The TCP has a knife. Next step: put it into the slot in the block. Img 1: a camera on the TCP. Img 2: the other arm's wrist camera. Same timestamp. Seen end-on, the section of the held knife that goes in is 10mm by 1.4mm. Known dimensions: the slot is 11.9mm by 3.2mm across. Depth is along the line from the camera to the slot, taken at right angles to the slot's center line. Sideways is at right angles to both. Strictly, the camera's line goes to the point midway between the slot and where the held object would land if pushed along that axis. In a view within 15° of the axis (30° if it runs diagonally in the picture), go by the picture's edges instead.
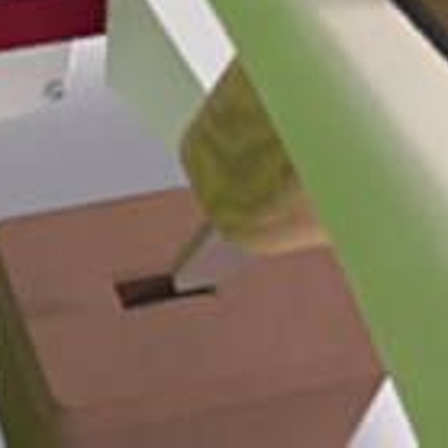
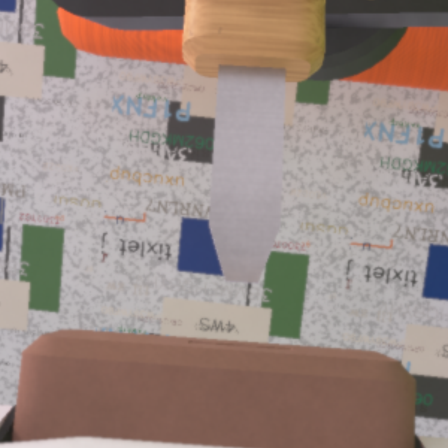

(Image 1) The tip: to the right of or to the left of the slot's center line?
Right
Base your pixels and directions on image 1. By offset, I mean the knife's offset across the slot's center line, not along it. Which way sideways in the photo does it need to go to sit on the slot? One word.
left
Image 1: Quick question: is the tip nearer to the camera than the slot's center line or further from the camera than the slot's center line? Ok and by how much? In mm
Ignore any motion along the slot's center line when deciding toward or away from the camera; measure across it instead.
Nearer, 3.0 mm
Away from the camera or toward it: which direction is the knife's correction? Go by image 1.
Away from the camera.
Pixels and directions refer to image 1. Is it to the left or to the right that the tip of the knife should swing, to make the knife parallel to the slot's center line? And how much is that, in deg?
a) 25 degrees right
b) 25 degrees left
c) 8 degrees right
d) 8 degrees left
c
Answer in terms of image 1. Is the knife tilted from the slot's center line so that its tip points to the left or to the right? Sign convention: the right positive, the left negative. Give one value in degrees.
-8
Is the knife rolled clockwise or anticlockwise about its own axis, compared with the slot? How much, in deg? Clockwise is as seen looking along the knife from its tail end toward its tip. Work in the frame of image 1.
0 degrees
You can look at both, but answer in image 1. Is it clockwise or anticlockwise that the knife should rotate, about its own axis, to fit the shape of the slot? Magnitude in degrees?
0 degrees
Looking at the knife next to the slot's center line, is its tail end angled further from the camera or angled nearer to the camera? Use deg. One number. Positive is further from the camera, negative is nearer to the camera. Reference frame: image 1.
-8
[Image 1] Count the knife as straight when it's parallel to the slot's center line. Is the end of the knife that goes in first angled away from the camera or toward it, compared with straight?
away
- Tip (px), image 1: (192, 285)
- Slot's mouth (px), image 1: (161, 284)
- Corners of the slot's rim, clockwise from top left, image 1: (112, 280), (197, 264), (210, 289), (124, 305)
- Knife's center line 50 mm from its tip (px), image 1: (357, 98)
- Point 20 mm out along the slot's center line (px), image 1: (189, 194)
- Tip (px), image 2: (241, 282)
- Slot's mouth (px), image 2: (240, 345)
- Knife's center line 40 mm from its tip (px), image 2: (254, 19)
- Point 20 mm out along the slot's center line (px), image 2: (250, 190)
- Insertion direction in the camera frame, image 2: [-0.07, 0.97, -0.25]
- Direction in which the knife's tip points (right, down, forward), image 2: [-0.06, 0.90, -0.43]
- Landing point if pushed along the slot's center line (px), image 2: (237, 343)
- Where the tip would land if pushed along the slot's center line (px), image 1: (180, 319)
